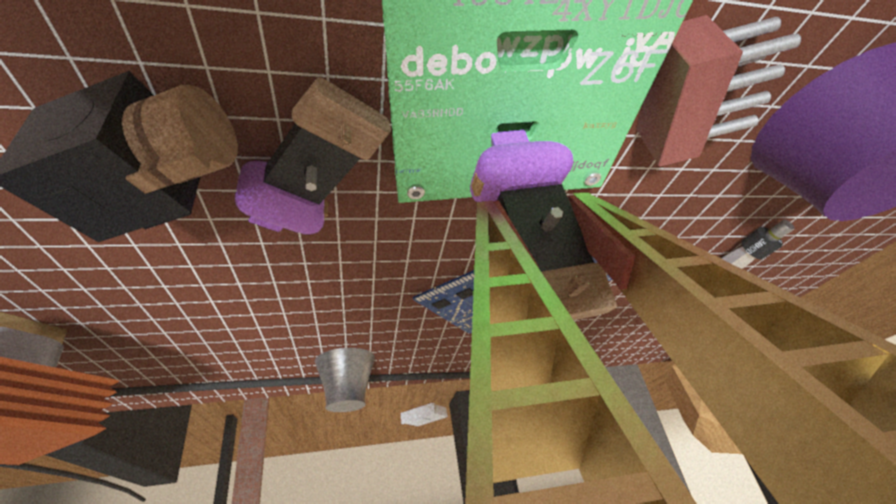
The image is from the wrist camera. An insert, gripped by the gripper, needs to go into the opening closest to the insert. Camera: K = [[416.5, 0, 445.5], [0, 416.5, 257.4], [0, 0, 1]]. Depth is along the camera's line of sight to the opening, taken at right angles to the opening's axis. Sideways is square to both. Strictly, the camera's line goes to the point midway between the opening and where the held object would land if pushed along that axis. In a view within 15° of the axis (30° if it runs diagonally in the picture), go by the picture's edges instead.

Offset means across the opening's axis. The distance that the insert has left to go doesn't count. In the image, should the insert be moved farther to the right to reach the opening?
Yes

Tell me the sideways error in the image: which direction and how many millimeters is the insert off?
Left, 3 mm

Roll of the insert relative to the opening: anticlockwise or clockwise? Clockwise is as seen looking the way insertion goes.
clockwise

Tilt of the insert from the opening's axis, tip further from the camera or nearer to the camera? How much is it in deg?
11° nearer

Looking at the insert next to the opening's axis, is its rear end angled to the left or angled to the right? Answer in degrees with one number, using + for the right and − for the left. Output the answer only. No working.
1

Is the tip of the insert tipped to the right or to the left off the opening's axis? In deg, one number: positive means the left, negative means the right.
1

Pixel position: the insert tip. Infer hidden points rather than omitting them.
[506, 137]

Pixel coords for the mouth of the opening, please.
[516, 132]

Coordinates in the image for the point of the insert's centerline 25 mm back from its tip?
[534, 214]

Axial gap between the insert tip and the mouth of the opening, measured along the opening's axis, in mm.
1 mm

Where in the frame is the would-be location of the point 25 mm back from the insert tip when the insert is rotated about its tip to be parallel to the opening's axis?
[529, 205]

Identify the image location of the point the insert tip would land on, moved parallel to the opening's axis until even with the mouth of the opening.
[505, 133]

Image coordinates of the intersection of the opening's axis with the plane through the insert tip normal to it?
[518, 135]
